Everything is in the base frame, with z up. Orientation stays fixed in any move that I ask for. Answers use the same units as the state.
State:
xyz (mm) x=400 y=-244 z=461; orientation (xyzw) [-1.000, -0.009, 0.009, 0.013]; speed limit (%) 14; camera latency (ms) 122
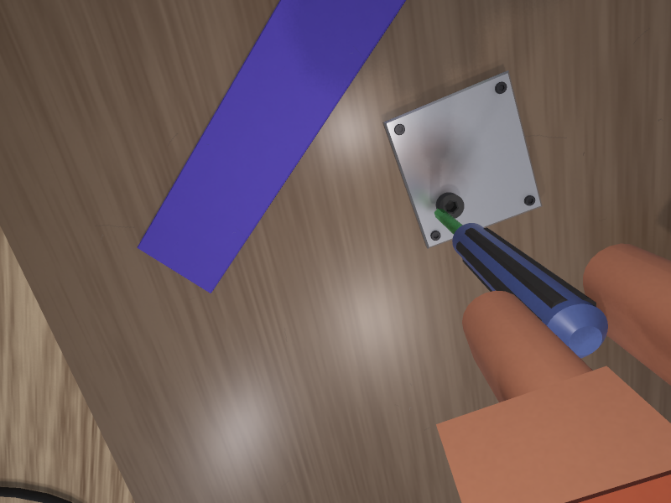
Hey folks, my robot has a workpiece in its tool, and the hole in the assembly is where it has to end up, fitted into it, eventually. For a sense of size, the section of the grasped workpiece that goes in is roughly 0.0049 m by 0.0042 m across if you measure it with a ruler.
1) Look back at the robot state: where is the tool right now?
x=400 y=-244 z=461
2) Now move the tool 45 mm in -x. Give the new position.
x=355 y=-244 z=461
